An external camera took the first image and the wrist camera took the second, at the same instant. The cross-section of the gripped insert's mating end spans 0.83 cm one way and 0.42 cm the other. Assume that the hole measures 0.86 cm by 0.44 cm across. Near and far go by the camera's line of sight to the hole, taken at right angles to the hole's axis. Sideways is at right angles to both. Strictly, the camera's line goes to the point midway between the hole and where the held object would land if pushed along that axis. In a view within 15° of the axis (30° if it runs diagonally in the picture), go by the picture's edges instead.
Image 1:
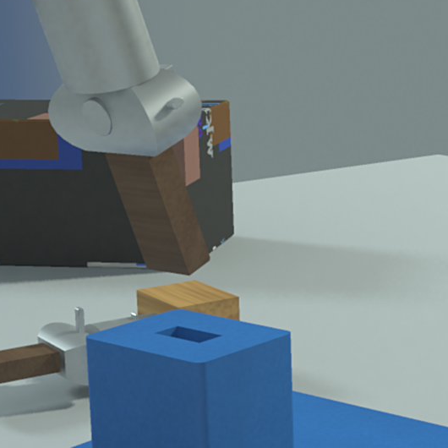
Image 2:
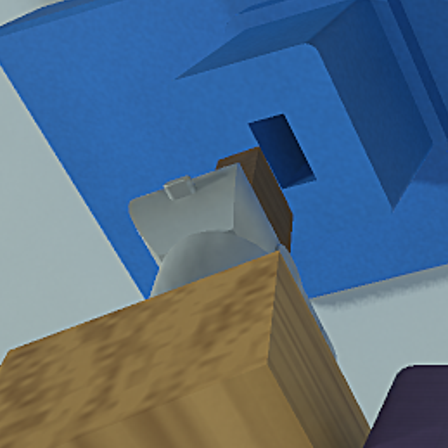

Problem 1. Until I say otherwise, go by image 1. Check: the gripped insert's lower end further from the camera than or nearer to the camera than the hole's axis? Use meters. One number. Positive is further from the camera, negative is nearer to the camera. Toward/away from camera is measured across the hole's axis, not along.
-0.001

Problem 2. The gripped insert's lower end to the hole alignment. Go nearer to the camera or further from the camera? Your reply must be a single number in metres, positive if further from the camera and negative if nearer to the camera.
0.001

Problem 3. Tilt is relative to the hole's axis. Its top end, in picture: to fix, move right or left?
right

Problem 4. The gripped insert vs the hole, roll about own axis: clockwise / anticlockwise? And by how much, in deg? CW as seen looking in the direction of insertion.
2° clockwise

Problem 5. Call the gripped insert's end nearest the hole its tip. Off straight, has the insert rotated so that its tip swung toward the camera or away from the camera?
Away from the camera

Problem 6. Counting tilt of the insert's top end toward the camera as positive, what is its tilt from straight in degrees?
12°
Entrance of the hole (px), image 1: x=188, y=334
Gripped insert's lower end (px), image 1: x=179, y=265
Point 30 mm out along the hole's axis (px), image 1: x=178, y=112
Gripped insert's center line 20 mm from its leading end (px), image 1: x=130, y=129
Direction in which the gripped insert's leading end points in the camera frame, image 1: [0.25, 0.87, 0.41]
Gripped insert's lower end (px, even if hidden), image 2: x=256, y=186
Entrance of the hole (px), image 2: x=282, y=152
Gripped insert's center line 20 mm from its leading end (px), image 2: x=241, y=271
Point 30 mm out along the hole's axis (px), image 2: x=147, y=295
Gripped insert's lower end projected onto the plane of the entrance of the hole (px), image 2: x=292, y=148
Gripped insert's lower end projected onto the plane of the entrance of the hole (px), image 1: x=182, y=336

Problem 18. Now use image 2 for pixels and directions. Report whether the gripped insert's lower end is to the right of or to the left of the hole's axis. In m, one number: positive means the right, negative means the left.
0.000

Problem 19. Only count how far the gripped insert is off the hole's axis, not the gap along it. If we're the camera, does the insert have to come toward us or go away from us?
away from us
